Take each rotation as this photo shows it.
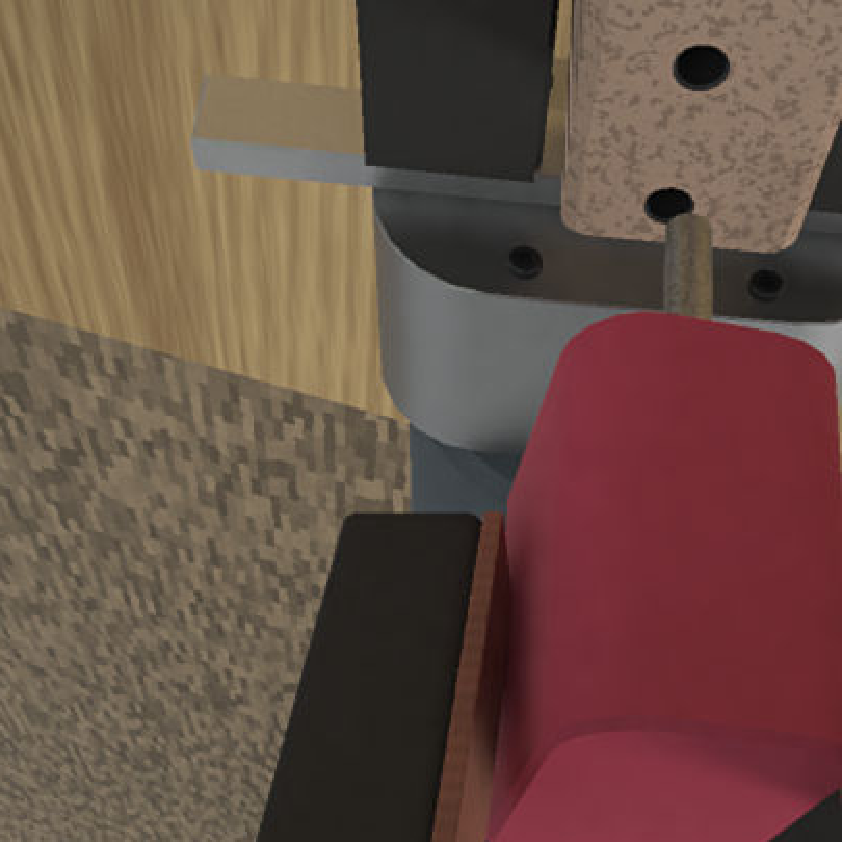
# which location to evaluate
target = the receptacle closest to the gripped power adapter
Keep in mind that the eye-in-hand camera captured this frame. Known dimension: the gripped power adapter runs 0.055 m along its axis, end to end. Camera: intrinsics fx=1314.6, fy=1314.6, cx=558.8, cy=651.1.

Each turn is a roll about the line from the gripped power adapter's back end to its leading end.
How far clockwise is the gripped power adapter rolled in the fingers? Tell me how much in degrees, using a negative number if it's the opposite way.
16
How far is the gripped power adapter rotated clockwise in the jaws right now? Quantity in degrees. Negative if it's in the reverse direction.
16
